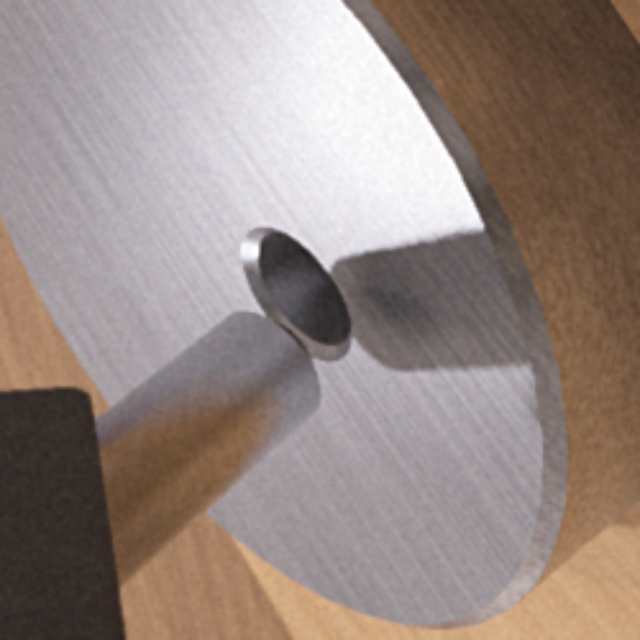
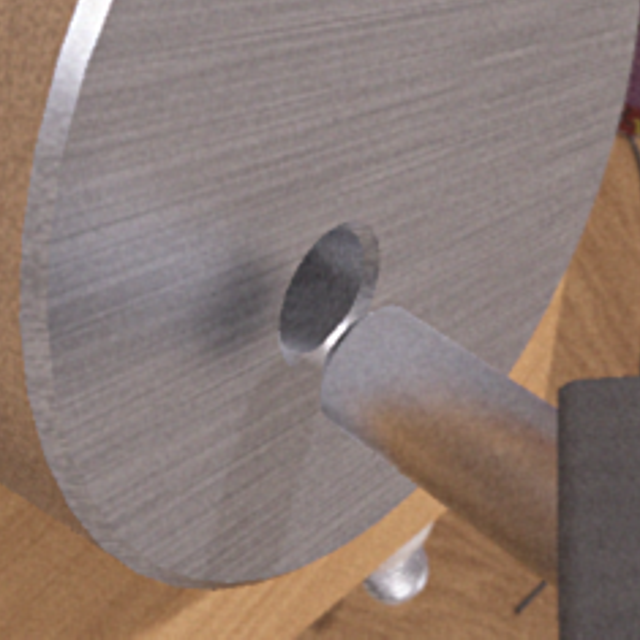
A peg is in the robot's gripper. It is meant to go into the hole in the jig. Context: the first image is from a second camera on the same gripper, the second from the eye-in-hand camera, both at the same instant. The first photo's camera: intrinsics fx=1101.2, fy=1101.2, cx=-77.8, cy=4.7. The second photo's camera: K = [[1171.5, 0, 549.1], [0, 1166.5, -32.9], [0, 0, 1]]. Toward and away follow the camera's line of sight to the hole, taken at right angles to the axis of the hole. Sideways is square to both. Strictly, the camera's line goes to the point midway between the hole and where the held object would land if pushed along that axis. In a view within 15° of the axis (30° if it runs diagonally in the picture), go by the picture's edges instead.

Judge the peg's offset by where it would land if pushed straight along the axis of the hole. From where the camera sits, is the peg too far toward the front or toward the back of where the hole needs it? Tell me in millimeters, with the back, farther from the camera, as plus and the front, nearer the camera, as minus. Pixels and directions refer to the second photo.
-2.2 mm

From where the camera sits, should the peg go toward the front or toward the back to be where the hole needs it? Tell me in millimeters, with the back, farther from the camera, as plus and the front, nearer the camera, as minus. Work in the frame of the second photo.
+2.2 mm

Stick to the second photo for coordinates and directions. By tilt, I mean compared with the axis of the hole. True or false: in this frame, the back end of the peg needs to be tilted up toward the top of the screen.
True

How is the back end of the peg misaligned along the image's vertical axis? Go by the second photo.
Tilted down

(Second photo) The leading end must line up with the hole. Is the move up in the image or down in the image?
Up

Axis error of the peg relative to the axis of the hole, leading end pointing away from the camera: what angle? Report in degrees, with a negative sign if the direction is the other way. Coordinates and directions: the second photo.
+1
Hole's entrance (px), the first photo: (294, 293)
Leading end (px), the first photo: (282, 353)
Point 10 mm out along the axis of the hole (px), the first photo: (216, 341)
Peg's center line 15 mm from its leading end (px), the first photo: (173, 444)
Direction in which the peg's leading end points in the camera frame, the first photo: [0.79, -0.37, 0.48]
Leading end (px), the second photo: (352, 353)
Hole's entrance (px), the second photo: (331, 294)
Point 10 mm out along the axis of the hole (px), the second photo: (417, 333)
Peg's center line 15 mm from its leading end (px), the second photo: (480, 442)
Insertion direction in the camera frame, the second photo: [-0.86, -0.22, 0.47]
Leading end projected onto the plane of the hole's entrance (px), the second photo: (301, 329)
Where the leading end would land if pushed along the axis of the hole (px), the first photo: (328, 324)

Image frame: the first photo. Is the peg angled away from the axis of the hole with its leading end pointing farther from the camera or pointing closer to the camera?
Farther

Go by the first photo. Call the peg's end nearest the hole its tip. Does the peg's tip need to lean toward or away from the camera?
It needs to lean toward the camera.
